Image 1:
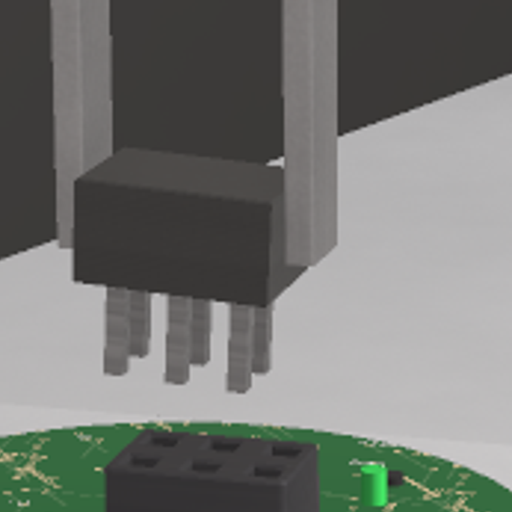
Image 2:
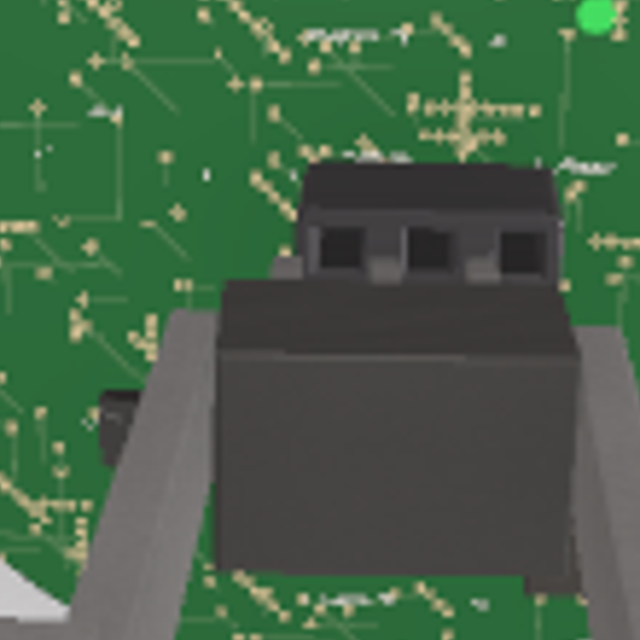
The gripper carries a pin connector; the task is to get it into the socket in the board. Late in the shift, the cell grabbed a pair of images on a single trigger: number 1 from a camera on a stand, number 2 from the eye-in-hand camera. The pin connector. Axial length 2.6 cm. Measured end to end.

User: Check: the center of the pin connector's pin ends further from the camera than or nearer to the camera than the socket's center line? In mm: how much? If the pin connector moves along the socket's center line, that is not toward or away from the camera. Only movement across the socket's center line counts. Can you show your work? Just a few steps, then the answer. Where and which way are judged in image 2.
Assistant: Image 2: leading end at (382, 316), socket at (427, 295)
Image 1: leading end at (187, 371), socket at (212, 454)
Let g be the gap along the axis, d the offset away from image 2's camera, and s the offset to the right in image 2
s ≈ -3.8 mm
In image 2 it looks 1.7 mm out along the axis: 0.4 g + 0.92 d + 0.03 s = 1.7
In image 1 it looks 10.4 mm out along the axis: 0.95 g - 0.31 d - 0.1 s = 10.4
Solving: g = 9.8 mm, d = -2.3 mm
So: nearer, 2.3 mm
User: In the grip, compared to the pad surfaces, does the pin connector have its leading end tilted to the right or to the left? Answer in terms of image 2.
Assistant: left
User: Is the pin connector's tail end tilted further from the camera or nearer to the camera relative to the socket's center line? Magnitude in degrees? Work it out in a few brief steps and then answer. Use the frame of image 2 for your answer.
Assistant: Leading end at (382, 316)
20 mm back along its center line: (391, 431)
If it were straight, that would be at (376, 431)
The difference has a component of 0.1 px nearer to the camera
At about 12.52 px/mm, that's 0.1 / 12.52 = 0.0 mm
Its tail end leans asin(0.0 / 20) = 0° that way
So: 0°
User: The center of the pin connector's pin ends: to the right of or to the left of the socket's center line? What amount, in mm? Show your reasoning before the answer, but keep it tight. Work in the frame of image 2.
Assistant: Leading end at (382, 316), socket at (427, 295)
Gap along the axis ≈ 9.8 mm
Pushed straight in, it lands at (385, 270)
Its miss has a component of 43.1 px to the left
Scale that way ≈ 11.28 px/mm
Offset = 43.1 / 11.28 = 3.8 mm
So: left, 3.8 mm
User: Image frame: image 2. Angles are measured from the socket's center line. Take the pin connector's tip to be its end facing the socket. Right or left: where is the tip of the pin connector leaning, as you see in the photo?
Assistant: left
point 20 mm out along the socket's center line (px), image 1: (209, 300)
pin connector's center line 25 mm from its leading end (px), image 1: (194, 178)
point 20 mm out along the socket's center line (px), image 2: (428, 398)
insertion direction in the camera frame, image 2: [0.02, -0.28, 0.96]
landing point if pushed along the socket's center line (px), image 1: (188, 446)
